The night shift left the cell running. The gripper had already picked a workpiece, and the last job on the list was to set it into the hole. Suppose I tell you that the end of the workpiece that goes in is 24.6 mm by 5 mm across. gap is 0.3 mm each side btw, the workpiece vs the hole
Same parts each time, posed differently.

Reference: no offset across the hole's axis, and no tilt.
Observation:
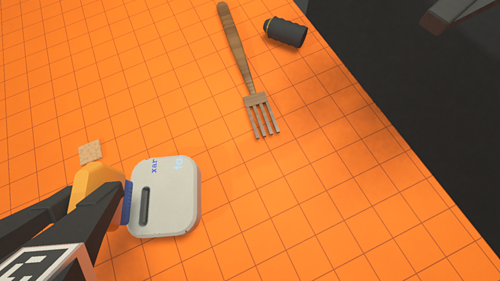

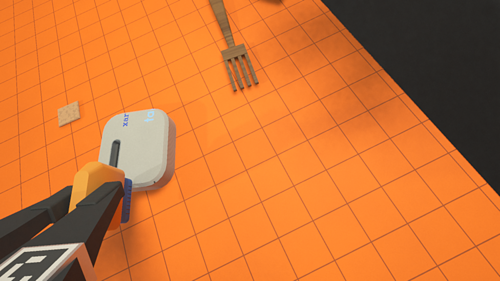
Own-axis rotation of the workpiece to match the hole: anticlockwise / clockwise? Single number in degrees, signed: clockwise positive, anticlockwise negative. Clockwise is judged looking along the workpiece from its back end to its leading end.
0
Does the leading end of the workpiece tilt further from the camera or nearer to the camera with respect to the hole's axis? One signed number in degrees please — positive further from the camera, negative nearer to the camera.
6
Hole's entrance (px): [114, 158]

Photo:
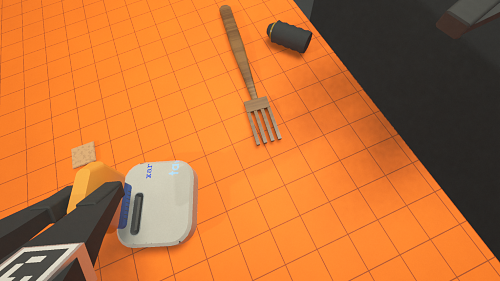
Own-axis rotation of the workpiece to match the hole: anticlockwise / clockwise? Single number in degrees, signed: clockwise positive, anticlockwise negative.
2
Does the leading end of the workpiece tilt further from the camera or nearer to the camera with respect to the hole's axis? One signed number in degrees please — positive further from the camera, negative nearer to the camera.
0
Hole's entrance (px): [137, 213]

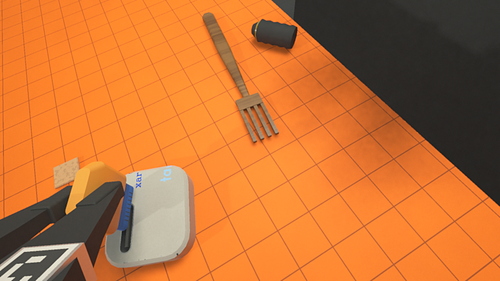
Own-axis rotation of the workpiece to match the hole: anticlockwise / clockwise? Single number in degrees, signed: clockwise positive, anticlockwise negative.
-5
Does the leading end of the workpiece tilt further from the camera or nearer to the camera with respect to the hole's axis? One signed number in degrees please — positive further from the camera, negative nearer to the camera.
0
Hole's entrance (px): [127, 227]

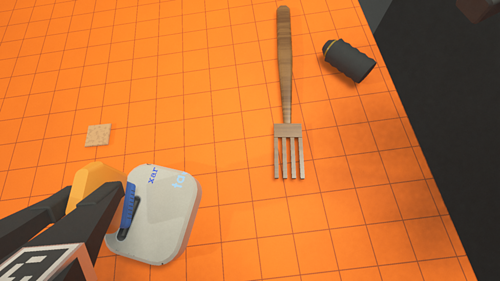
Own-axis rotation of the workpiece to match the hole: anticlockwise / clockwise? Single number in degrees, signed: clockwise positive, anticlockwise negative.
18
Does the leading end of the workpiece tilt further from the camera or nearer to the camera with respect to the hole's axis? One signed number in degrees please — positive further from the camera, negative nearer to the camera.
-4
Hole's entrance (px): [128, 217]

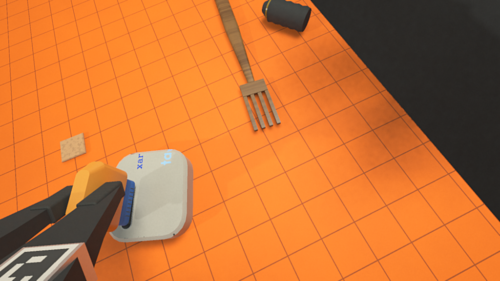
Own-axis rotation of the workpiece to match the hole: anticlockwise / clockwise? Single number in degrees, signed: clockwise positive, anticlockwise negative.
-4
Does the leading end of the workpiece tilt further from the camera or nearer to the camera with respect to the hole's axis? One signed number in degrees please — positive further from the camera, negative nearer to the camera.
0
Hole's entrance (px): [128, 205]

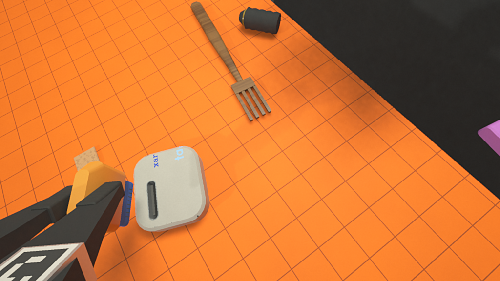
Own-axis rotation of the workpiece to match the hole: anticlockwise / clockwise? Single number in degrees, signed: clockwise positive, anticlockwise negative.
-10
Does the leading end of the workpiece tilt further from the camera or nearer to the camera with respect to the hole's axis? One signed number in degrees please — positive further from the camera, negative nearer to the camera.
0
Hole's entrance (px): [152, 199]

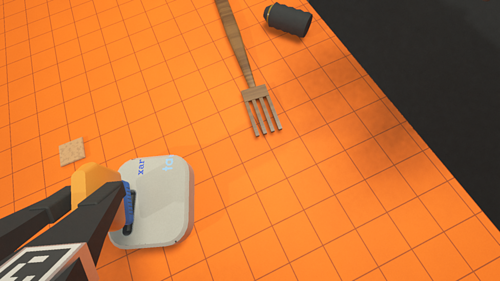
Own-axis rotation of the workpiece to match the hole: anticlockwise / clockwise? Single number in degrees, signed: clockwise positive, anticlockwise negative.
13
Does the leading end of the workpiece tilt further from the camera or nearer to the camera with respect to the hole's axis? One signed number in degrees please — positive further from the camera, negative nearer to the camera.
0
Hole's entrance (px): [129, 212]
